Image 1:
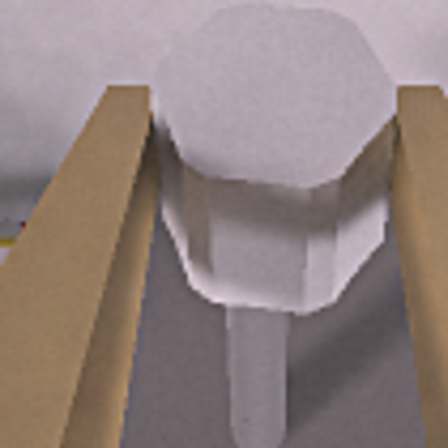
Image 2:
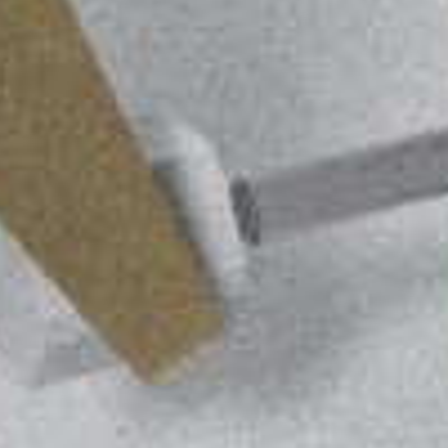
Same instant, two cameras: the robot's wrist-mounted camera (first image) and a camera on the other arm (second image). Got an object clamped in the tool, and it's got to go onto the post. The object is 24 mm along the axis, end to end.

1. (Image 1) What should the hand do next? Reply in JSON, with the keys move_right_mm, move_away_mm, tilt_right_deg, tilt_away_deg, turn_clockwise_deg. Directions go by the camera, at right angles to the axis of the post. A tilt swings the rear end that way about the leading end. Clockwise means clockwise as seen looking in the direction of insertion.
{"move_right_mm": -2.2, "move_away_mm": -0.6, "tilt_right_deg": 0, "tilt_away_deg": 0, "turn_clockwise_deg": 0}
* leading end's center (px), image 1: [273, 216]
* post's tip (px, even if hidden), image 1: [255, 244]
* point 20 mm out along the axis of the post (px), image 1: [254, 142]
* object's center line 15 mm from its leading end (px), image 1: [274, 137]
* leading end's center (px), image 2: [198, 220]
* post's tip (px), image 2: [246, 212]
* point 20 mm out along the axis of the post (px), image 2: [80, 255]
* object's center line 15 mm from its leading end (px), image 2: [72, 252]
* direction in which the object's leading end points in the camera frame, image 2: [0.82, -0.26, 0.51]
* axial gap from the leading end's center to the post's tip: 5.0 mm
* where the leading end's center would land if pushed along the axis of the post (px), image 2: [238, 210]
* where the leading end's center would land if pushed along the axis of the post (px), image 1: [273, 240]
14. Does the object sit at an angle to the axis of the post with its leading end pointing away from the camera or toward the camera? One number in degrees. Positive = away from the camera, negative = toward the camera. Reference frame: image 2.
0
